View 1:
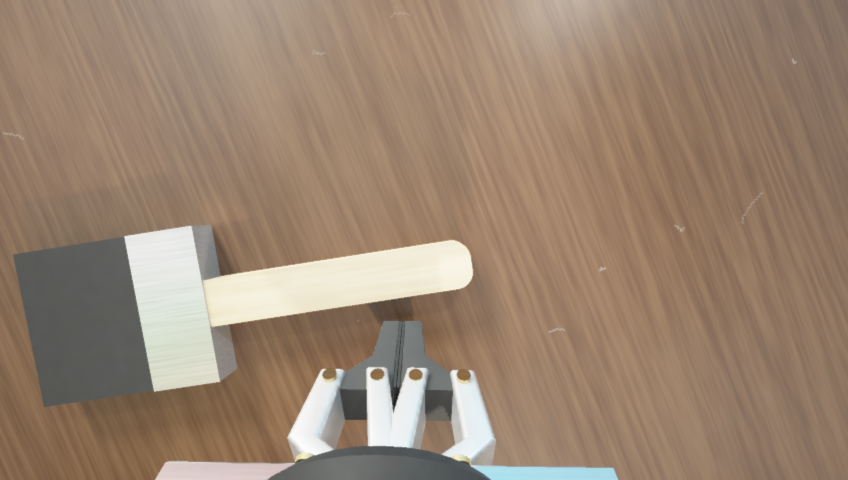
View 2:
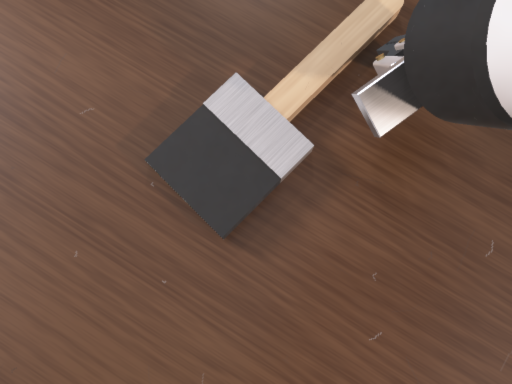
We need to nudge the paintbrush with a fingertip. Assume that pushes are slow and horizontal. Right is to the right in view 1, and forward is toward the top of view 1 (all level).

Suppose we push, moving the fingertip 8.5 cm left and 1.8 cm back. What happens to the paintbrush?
It slides, and turns clockwise by about 20° (seen from above).

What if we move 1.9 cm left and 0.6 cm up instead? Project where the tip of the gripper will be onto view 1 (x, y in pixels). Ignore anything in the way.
(351, 340)

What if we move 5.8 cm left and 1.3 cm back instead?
(255, 367)
